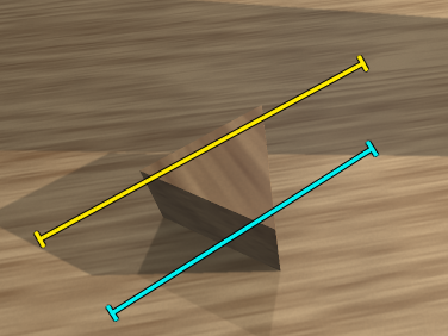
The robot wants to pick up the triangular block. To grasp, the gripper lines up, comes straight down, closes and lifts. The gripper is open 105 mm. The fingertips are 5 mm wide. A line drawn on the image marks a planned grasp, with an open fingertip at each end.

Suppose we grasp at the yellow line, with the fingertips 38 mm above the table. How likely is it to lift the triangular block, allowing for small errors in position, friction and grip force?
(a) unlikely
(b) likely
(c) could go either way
a
